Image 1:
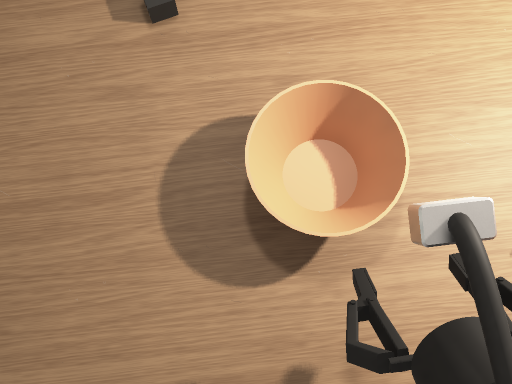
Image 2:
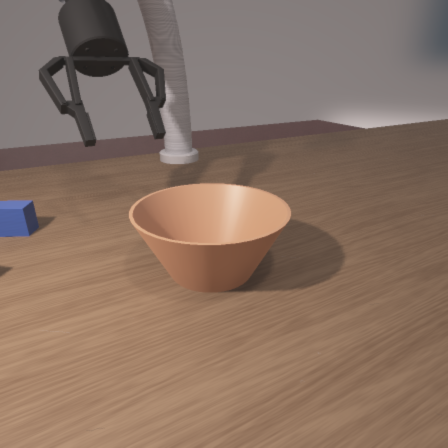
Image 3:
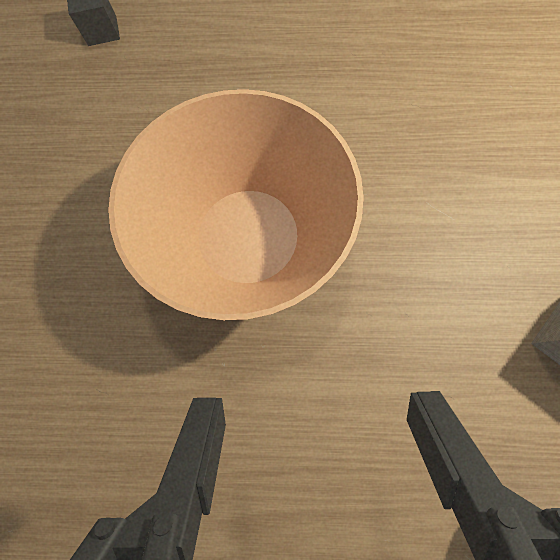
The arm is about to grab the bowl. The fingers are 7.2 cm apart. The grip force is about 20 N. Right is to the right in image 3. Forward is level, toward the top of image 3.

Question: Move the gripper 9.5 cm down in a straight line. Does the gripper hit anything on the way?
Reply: No
